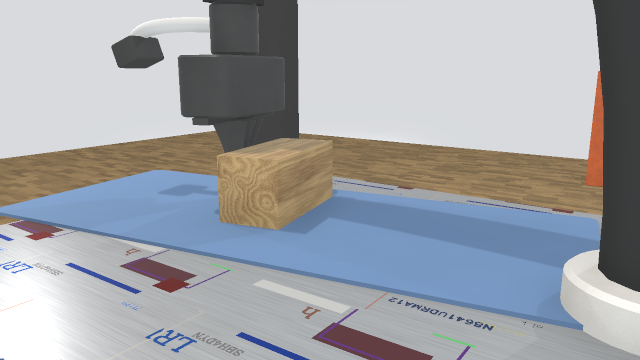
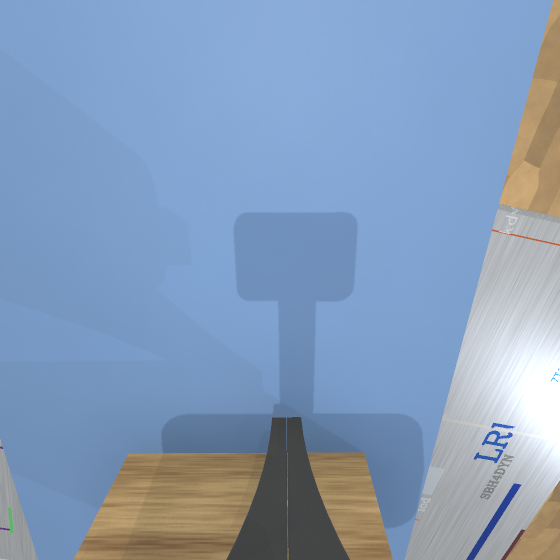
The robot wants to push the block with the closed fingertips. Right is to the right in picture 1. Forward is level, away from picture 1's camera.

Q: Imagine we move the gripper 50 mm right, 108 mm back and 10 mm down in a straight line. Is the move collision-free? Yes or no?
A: No
